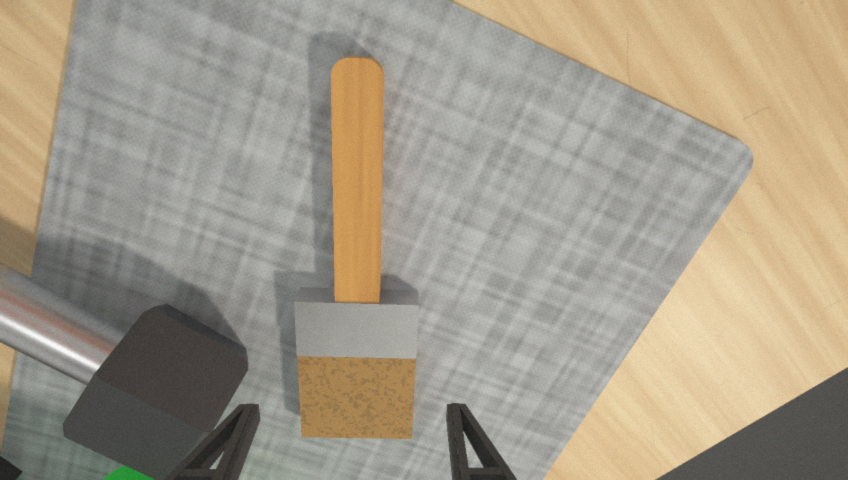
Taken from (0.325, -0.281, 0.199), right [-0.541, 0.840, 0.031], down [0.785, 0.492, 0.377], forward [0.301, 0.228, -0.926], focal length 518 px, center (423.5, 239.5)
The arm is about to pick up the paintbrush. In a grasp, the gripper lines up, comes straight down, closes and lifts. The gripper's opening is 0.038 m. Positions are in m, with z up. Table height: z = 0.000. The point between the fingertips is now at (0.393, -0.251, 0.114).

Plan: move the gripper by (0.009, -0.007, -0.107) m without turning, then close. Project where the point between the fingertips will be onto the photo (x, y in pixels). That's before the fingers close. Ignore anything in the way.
(353, 235)

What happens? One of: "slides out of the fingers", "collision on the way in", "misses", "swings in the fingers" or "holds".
holds

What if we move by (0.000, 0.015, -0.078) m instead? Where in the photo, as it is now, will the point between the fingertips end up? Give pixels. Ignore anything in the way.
(411, 277)

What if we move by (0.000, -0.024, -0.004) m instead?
(252, 348)

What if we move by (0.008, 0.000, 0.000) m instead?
(335, 437)

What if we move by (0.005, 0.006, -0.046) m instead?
(377, 326)
